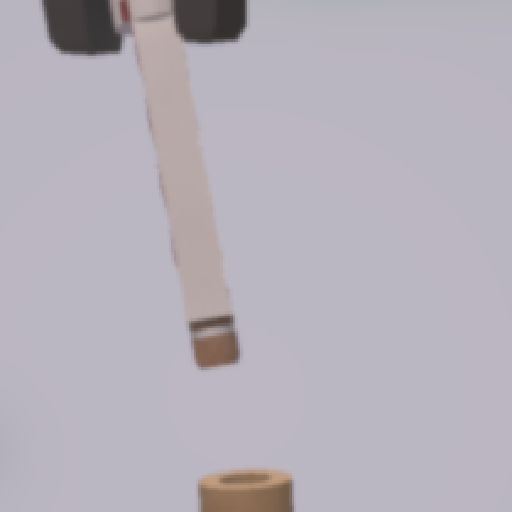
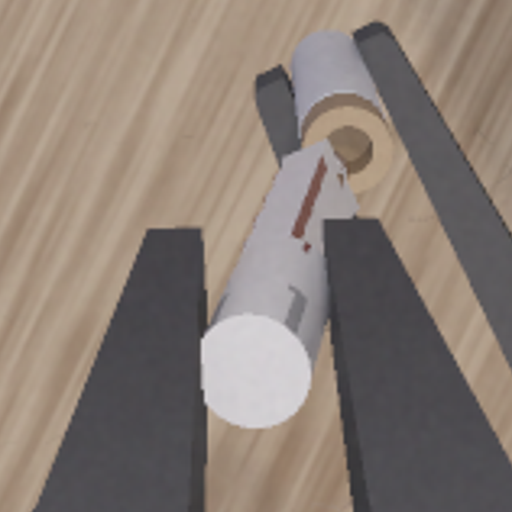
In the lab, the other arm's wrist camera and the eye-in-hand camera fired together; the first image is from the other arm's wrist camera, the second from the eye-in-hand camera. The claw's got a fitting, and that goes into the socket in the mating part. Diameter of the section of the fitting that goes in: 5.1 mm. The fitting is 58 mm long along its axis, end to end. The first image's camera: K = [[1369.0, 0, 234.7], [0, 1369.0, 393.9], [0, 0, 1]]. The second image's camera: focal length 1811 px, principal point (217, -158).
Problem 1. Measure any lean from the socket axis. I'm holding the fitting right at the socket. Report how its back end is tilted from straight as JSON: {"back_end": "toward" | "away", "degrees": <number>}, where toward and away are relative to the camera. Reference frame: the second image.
{"back_end": "toward", "degrees": 3.1}

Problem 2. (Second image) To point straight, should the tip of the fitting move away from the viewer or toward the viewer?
toward

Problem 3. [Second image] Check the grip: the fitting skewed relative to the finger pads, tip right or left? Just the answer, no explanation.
Right

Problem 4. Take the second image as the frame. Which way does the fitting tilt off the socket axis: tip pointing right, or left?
Right

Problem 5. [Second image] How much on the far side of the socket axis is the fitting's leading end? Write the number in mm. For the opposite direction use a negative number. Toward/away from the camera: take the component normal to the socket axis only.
-2

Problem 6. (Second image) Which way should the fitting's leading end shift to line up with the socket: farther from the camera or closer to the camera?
Farther
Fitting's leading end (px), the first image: (219, 366)
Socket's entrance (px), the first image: (245, 478)
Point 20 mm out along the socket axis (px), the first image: (235, 297)
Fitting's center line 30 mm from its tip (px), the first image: (169, 97)
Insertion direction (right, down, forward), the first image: [0.05, 0.99, 0.14]
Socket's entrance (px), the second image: (347, 150)
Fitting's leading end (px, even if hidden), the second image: (326, 168)
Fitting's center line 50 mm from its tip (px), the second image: (265, 334)
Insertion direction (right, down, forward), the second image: [0.01, -0.12, 0.99]
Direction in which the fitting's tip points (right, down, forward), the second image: [0.16, -0.09, 0.98]
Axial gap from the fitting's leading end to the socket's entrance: 12 mm
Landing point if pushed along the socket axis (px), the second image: (320, 137)
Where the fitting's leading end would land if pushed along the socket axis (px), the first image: (225, 474)

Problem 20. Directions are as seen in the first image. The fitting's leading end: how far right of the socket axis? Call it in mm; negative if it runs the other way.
-2

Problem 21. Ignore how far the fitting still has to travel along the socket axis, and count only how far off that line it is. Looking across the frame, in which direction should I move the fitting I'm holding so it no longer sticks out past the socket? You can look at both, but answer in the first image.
To the right.

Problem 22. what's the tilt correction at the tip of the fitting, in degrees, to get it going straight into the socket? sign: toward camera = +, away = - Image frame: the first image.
-5.1°
